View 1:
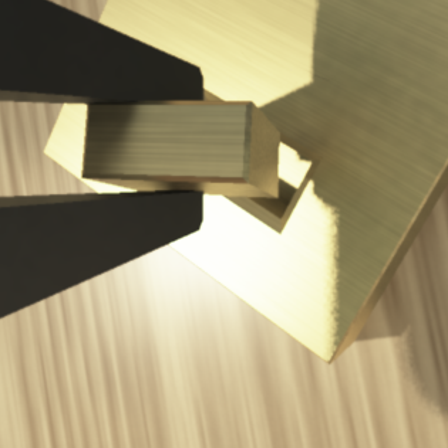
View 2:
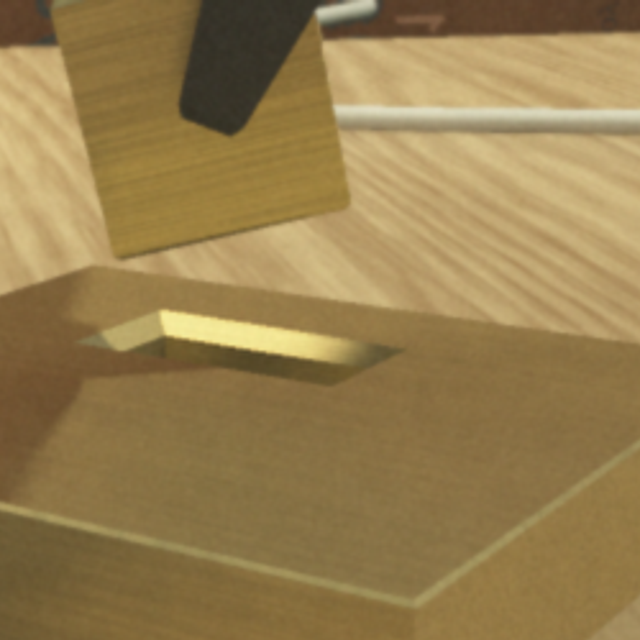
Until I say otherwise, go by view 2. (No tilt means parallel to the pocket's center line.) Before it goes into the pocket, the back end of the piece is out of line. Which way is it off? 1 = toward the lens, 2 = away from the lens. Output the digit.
1
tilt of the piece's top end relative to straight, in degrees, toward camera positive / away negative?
+9°
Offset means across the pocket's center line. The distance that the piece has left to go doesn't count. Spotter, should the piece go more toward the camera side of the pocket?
Yes
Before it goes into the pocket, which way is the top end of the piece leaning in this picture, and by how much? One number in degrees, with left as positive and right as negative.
14°
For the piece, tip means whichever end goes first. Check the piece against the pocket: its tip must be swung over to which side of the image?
Left
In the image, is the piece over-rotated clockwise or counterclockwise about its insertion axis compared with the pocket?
counterclockwise
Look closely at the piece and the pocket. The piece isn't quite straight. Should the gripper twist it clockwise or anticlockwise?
clockwise
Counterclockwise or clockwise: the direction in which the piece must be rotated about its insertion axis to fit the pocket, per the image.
clockwise
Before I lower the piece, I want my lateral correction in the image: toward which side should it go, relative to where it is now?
The right.
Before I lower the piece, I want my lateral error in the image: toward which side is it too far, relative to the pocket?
The left.
